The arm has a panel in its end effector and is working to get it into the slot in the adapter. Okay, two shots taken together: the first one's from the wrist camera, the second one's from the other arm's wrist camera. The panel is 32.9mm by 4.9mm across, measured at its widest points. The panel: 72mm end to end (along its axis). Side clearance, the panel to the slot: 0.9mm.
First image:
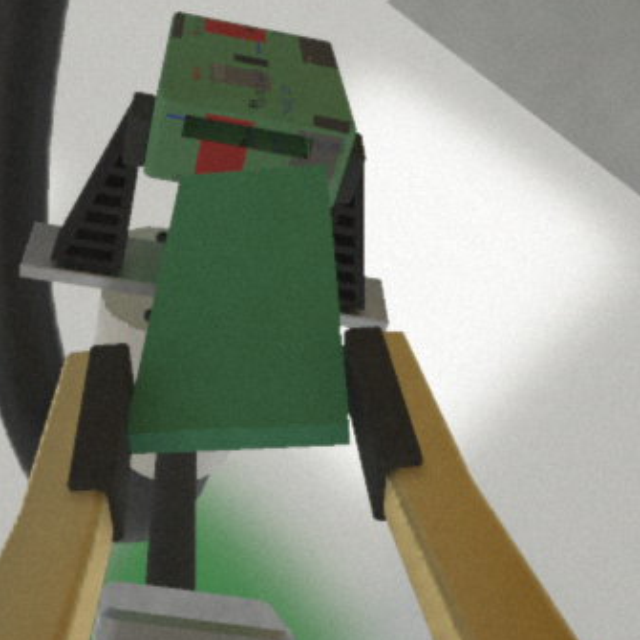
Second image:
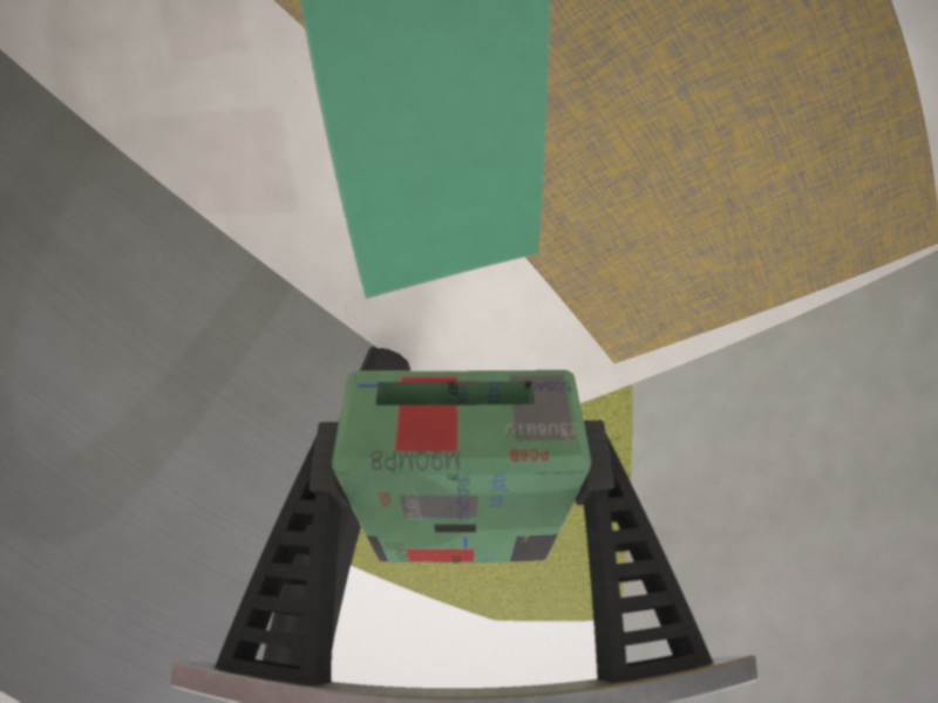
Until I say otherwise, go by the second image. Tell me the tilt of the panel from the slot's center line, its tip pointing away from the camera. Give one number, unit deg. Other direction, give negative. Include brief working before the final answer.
If it were straight, the panel would be seen about 53° from end-on
It's seen about 51° from end-on
Its back end leans 53 - 51 = 2° toward the camera, so its tip points away from the camera
=> 2
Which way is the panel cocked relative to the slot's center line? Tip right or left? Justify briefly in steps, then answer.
Tip at [451, 267]
30 mm back along its center line: [438, 111]
If it were straight, that would be at [448, 108]
The difference has a component of 10.5 px left
At about 6.85 px/mm, that's 10.5 / 6.85 = 1.5 mm
Its back end leans asin(1.5 / 30) = 3° that way, so its tip points right
=> Right
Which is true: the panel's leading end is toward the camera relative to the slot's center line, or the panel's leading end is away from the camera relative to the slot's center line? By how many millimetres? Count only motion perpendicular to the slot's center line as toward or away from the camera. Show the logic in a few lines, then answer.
The second image: tip at [451, 267], slot at [454, 393]
The first image: tip at [253, 178], slot at [248, 137]
Let g be the gap along the axis, d the offset away from the second image's camera, and s the offset to the right in the second image
s ≈ -0.2 mm
In the second image it looks 22.7 mm out along the axis: 0.61 g + 0.79 d = 22.7
In the first image it looks 9.3 mm out along the axis: 0.47 g - 0.86 d + 0.19 s = 9.3
Solving: g = 30.0 mm, d = 5.6 mm
=> Away, 5.6 mm
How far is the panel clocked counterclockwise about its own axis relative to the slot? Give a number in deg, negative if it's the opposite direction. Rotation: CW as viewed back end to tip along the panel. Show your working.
Across its tip, its midline runs from [363, 291] to [533, 247]
Matched to the slot, that would run from [363, 272] to [541, 264]
So it's rolled about 19° counterclockwise
=> 19
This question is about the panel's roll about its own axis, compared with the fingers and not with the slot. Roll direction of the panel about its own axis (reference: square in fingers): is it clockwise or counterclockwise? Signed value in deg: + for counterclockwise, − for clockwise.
5
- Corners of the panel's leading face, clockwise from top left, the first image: [180, 174], [326, 163], [327, 182], [183, 192]
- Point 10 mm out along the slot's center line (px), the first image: [248, 155]
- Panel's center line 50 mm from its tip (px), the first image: [243, 335]
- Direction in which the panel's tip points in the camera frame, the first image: [0.05, -0.52, 0.85]
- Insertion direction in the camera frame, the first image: [-0.01, -0.50, 0.87]
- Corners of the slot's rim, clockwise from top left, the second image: [378, 381], [531, 380], [534, 404], [375, 405]
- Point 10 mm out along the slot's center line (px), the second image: [454, 363]
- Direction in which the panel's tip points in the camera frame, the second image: [0.04, 0.65, 0.76]
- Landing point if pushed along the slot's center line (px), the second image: [453, 374]
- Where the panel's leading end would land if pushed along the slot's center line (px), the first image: [251, 118]
